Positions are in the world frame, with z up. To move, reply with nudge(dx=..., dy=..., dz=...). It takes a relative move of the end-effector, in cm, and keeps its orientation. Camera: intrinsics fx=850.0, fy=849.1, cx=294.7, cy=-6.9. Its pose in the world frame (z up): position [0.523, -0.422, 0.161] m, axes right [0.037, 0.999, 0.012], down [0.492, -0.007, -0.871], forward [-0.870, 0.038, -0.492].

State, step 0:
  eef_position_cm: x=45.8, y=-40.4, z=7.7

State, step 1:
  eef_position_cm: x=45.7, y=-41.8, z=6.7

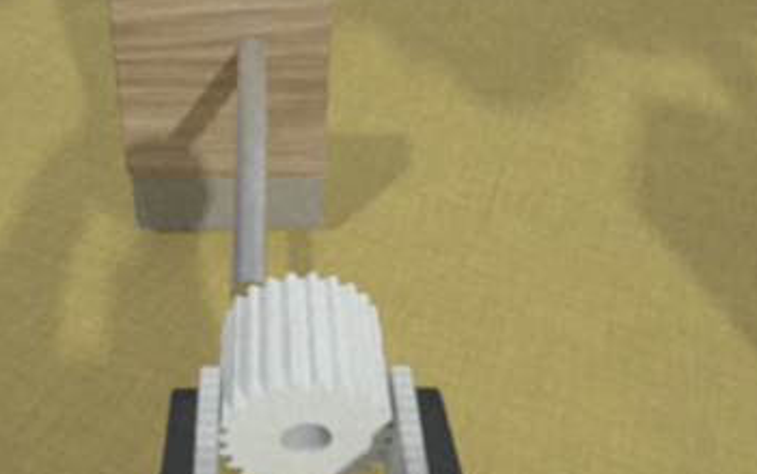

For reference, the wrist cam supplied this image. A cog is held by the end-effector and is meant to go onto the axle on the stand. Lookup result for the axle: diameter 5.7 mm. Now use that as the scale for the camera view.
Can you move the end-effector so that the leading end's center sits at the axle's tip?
nudge(dx=-1.4, dy=-0.7, dz=-1.0)

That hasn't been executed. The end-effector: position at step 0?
x=45.8, y=-40.4, z=7.7

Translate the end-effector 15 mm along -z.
nudge(dx=0.0, dy=0.0, dz=-1.5)
